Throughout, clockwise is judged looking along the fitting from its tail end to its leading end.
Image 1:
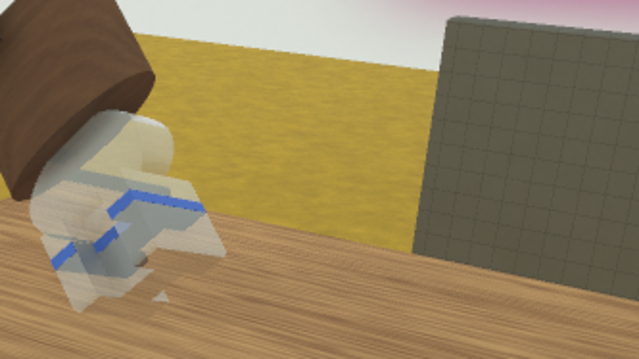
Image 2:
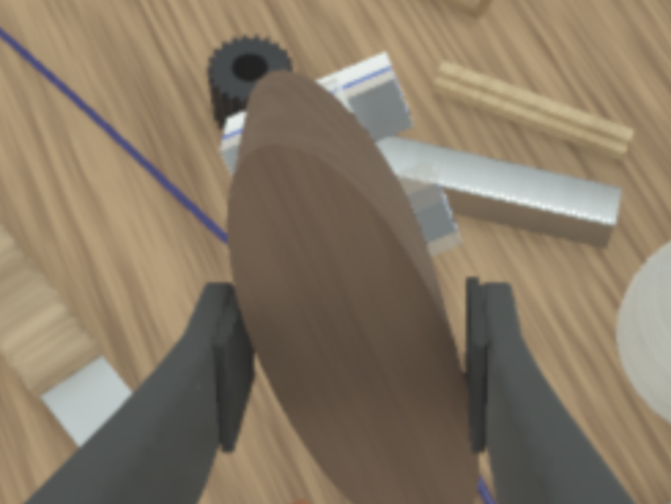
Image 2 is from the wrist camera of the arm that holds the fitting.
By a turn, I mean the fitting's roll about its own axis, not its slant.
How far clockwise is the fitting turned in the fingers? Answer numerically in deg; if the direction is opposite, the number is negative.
-22.0
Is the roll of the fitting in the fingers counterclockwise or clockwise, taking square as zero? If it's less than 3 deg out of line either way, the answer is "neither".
counterclockwise
